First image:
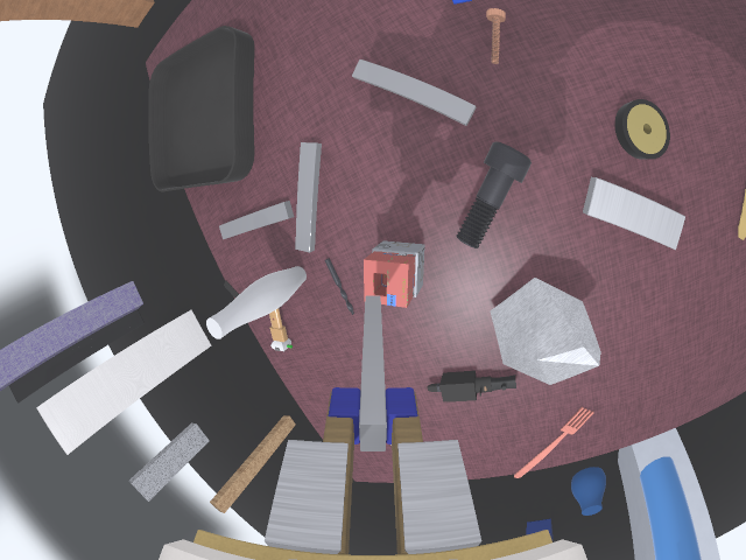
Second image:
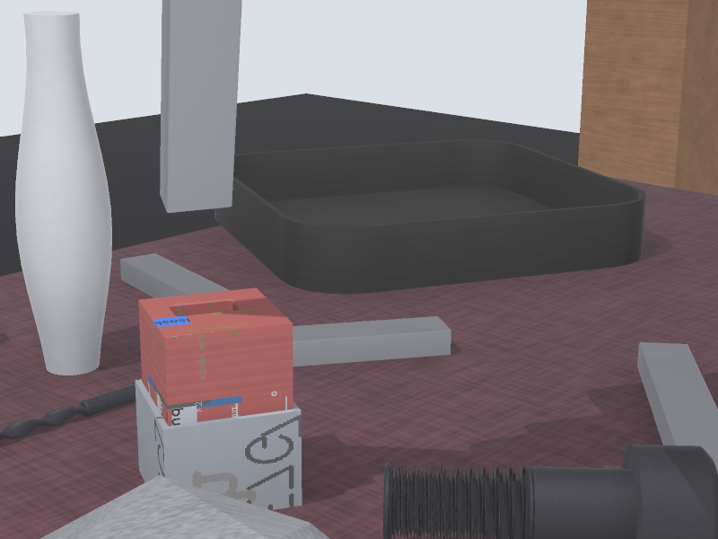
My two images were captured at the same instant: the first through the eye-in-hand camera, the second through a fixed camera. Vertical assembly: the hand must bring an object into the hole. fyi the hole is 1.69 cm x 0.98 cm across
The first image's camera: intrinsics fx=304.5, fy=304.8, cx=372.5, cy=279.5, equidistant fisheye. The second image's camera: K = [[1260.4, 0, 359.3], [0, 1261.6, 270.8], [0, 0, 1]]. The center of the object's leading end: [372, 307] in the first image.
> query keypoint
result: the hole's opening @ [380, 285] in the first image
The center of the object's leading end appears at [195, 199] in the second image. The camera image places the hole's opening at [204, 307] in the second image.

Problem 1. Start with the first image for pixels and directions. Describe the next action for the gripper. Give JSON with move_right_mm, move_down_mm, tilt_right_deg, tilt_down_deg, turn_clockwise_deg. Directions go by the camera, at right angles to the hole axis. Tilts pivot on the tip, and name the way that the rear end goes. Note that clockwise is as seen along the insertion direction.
{"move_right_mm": -5.8, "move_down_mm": -2.8, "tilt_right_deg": -20, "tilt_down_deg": -1, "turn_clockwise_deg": -1}
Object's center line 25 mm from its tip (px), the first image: [372, 329]
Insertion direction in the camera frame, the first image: [0.34, -0.35, 0.87]
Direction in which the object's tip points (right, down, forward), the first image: [0.00, -0.39, 0.92]
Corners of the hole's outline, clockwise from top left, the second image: [168, 305], [230, 298], [240, 309], [177, 316]
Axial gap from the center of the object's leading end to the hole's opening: 30.5 mm
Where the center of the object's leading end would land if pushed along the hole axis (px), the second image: [199, 314]
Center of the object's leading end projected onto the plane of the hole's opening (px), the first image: [387, 289]

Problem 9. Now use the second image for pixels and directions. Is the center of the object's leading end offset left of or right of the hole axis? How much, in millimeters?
1.4 mm left

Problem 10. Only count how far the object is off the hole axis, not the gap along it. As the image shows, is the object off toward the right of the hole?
No
